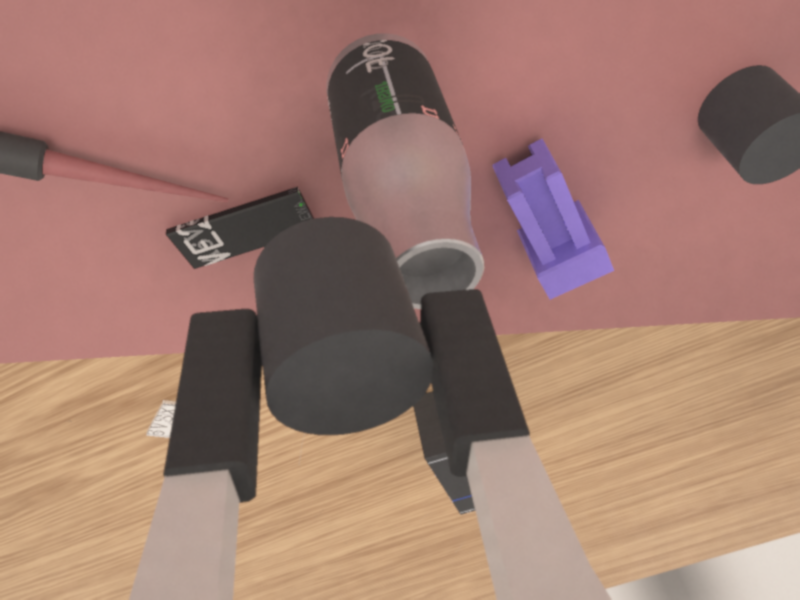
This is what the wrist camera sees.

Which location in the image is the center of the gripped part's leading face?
[326, 273]
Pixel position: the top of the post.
[435, 277]
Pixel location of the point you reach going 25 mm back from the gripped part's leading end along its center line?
[349, 373]
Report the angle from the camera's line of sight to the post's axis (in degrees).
49.8°
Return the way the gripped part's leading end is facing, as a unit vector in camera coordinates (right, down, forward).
[-0.24, -0.70, 0.67]
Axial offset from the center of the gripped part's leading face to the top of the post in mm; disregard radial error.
4.1 mm
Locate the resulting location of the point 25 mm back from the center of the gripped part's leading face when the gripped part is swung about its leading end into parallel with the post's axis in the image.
[340, 381]
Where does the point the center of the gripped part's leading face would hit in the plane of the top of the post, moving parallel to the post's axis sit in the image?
[324, 258]
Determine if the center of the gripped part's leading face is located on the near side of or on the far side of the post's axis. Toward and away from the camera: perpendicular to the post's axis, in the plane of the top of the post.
Near side
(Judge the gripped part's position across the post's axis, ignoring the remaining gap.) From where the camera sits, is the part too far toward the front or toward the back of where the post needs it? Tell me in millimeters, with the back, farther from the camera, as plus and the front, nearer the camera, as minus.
-12.9 mm
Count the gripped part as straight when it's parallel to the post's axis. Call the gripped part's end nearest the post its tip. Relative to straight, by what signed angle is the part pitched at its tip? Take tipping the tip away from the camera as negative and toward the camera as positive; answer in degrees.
-3.8°
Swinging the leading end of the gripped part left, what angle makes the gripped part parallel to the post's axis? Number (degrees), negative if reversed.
-4.3
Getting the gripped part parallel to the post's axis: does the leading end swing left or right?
Right
